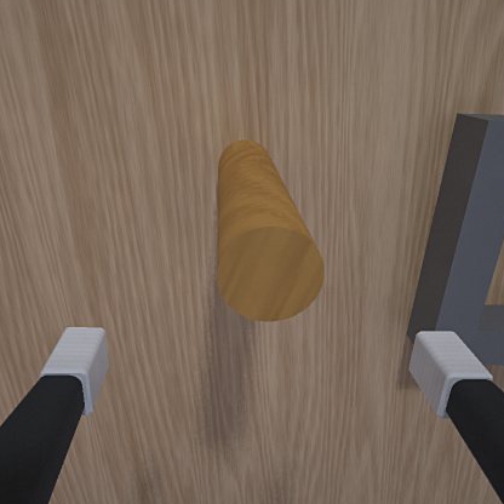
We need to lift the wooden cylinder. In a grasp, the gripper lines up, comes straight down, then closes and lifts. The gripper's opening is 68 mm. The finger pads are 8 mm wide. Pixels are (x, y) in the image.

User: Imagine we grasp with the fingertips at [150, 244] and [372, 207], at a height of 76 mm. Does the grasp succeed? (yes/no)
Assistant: yes
